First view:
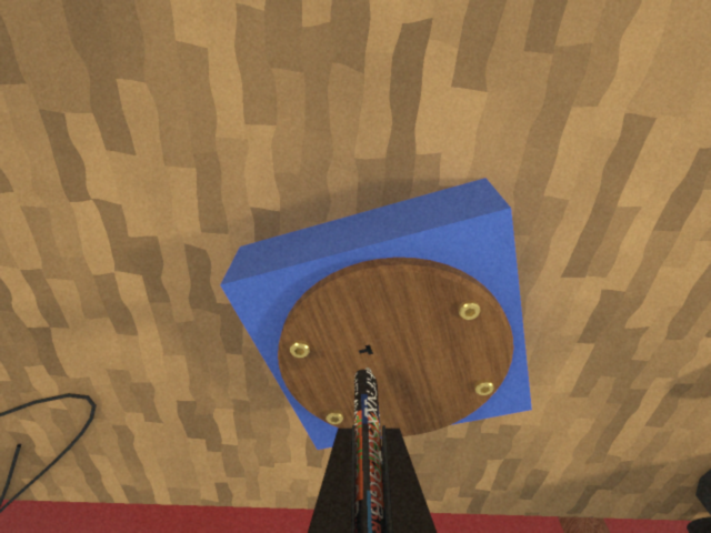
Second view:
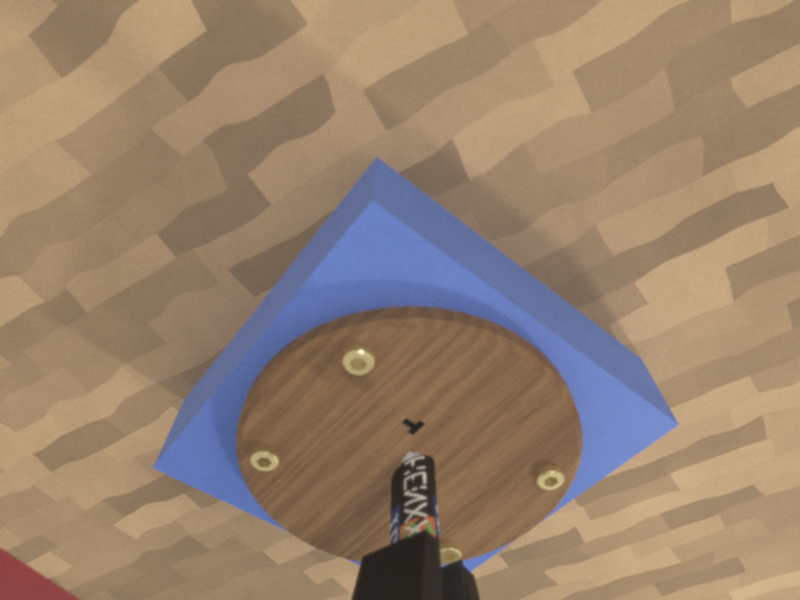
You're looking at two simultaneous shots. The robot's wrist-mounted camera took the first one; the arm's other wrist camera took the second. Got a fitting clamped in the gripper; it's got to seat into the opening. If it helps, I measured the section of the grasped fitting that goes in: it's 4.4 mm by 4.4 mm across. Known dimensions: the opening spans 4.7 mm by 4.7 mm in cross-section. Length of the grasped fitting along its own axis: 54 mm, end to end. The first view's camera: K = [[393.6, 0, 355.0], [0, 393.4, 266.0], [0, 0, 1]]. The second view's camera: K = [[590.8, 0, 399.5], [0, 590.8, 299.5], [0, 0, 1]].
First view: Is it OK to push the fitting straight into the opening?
Yes. It's lined up and straight, so slide it straight in.
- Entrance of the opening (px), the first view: (365, 350)
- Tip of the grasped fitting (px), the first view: (365, 370)
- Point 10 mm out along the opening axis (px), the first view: (365, 372)
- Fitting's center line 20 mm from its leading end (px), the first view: (367, 421)
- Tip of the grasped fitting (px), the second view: (412, 454)
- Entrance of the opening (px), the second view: (411, 425)
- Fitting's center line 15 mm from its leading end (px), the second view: (413, 510)
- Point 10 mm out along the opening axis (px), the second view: (412, 457)
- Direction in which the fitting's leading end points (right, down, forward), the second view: [0.00, -0.53, 0.85]
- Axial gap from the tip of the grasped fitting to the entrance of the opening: 9.1 mm
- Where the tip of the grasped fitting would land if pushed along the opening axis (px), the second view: (411, 425)
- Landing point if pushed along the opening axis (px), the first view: (365, 350)
